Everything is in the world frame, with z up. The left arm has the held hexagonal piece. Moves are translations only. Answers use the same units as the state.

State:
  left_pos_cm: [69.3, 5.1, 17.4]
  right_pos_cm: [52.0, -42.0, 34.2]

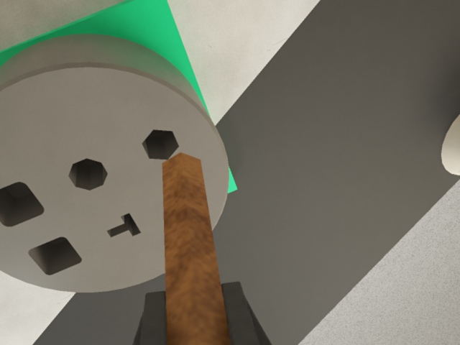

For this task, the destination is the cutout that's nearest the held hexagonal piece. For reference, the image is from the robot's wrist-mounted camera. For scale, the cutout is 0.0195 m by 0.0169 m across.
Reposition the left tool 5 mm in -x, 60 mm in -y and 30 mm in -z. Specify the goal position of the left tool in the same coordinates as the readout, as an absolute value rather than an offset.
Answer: [68.8, -0.9, 14.4]
